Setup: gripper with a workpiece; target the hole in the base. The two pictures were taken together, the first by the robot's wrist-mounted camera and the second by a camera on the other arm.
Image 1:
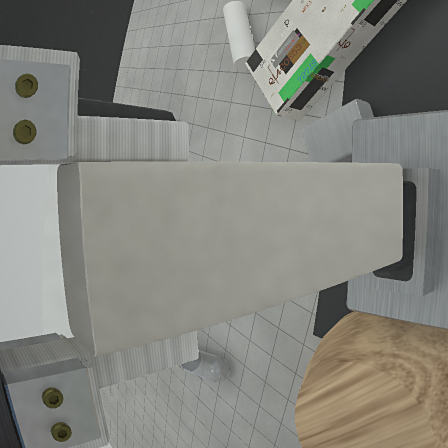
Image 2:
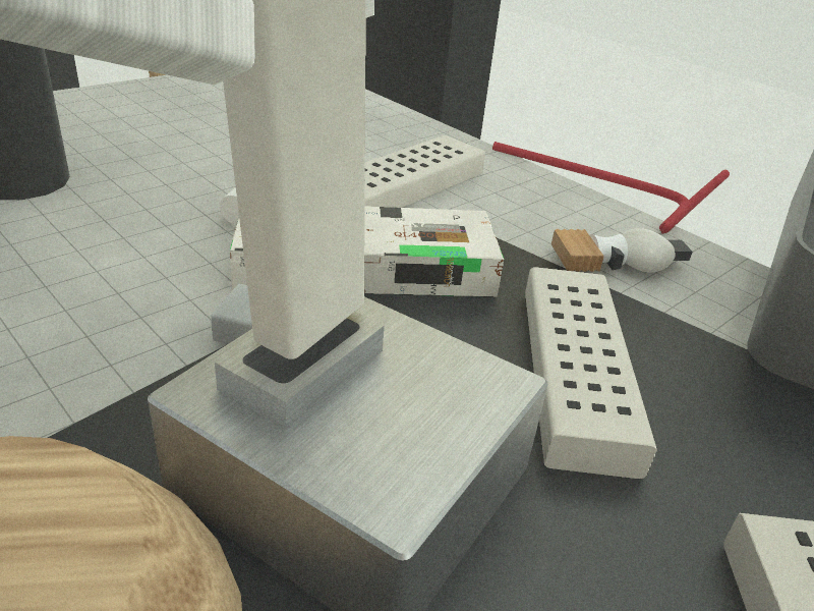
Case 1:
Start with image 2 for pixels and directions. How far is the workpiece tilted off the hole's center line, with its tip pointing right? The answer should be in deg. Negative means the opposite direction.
3
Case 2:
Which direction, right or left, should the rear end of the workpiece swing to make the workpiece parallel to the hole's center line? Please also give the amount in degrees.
Right, 3°
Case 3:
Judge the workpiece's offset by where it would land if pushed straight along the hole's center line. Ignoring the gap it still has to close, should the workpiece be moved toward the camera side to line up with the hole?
Yes
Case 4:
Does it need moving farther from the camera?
No.
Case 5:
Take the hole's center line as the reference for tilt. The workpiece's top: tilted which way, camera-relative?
Toward the camera.
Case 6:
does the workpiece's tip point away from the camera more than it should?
yes
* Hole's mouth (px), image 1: (393, 230)
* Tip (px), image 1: (383, 212)
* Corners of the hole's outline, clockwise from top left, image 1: (375, 181), (416, 181), (412, 282), (371, 276)
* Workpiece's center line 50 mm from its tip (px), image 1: (300, 226)
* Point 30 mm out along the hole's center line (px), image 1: (352, 235)
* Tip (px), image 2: (311, 320)
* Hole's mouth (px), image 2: (303, 342)
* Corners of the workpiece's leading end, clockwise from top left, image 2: (250, 339), (326, 283), (367, 301), (292, 362)
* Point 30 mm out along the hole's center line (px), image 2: (303, 263)
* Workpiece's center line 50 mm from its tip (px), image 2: (303, 184)
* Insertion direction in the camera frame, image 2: [-0.08, 0.82, 0.56]
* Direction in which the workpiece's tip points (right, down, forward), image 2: [-0.04, 0.79, 0.61]
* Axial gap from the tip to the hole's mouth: 3.5 mm
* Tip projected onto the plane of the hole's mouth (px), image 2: (311, 328)
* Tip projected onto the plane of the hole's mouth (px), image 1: (387, 212)
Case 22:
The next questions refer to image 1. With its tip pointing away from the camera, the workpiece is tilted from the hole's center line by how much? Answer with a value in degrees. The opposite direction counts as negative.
-1
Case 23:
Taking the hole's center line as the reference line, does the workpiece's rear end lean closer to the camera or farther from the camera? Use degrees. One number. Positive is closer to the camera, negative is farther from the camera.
-1
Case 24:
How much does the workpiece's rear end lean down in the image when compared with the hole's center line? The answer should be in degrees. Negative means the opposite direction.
4
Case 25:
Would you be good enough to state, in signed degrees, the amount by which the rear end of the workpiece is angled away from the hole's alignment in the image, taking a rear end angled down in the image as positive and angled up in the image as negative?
+4°
